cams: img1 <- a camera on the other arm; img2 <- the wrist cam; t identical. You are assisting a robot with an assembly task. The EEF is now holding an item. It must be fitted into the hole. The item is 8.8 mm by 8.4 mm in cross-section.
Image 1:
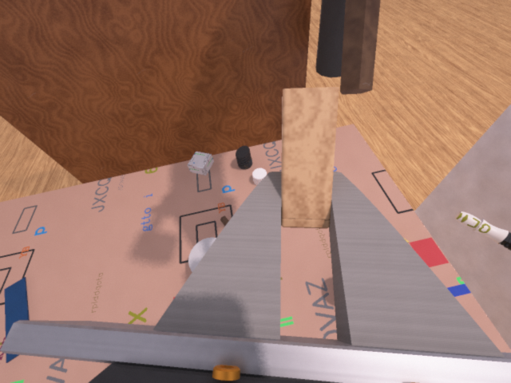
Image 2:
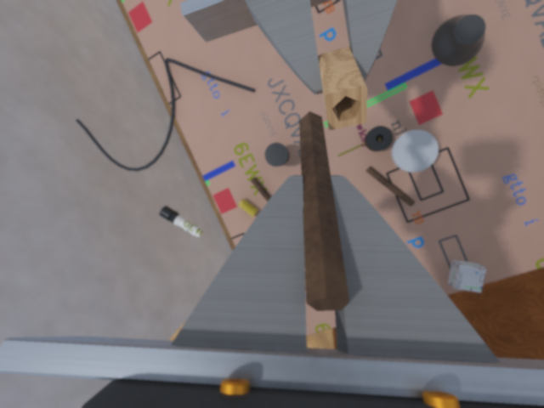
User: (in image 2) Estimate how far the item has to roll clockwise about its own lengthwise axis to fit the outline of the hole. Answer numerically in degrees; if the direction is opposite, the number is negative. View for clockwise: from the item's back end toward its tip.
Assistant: -2
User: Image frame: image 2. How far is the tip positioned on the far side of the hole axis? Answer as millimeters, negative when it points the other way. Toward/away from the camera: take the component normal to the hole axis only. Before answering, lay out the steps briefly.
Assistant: Image 2: tip at (310, 121), hole at (346, 109)
Image 1: tip at (354, 91), hole at (307, 92)
Let g be the gap along the axis, d the offset away from image 2's camera, and s the offset to the right in image 2
s ≈ -13.7 mm
In image 2 it looks -0.4 mm out along the axis: 0.52 g + 0.85 d + 0.11 s = -0.4
In image 1 it looks -0.3 mm out along the axis: 0.99 g - 0.16 d + 0.02 s = -0.3
Solving: g = 0.2 mm, d = 1.2 mm
Answer: 1.2
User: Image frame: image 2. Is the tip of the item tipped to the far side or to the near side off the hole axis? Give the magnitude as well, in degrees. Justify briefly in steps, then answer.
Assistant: If it were straight, the item would be seen about 32° from end-on
It's seen about 32° from end-on
Its back end leans 32 - 32 = 0°
Answer: 0°
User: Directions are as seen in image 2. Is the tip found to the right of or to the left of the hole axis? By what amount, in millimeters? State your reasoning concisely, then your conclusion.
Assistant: Tip at (310, 121), hole at (346, 109)
Gap along the axis ≈ 0.2 mm
Pushed straight in, it lands at (310, 121)
Its miss has a component of 37.3 px left
Scale that way ≈ 2.71 px/mm
Offset = 37.3 / 2.71 = 13.8 mm
Answer: 13.8 mm left
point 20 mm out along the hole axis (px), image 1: (310, 14)
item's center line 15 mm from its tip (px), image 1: (359, 34)
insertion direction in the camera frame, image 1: [0.01, 0.97, 0.23]
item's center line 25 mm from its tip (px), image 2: (314, 163)
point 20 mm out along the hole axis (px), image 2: (355, 141)
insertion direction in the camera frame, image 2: [0.05, -0.76, 0.64]
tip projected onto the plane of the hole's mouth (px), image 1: (354, 92)
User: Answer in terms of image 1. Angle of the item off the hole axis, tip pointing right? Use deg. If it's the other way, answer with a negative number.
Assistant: 0
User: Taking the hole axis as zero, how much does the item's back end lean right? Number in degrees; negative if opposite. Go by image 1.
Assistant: 0
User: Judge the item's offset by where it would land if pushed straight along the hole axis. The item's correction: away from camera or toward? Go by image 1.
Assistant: Toward the camera.
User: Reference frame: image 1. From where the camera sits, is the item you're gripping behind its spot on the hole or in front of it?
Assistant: Behind
